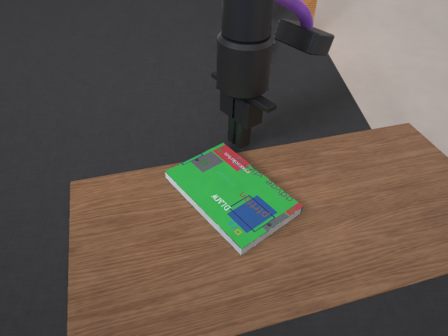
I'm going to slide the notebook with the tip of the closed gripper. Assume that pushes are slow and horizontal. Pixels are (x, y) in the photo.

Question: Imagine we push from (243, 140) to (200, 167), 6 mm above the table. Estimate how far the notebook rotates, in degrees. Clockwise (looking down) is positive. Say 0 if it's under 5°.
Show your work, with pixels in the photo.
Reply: In the photo, it goes mostly left.
The center of mass is at (230, 191).
The push's line passes above the center of mass.
Pushing left, above the center of mass, turns it counterclockwise.
Answer: -31
